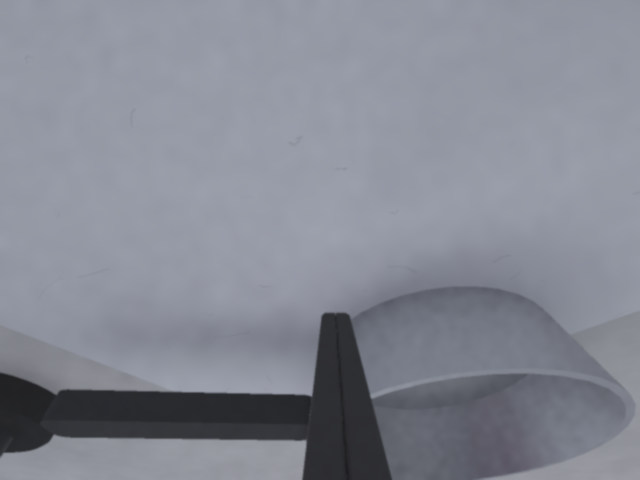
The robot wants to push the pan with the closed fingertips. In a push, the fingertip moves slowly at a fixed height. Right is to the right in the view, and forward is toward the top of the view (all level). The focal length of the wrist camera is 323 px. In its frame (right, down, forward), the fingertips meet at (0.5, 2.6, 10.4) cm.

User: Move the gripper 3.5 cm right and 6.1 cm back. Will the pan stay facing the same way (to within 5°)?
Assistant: Yes

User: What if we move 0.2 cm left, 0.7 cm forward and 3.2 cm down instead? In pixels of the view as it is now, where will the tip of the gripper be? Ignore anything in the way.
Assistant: (325, 240)
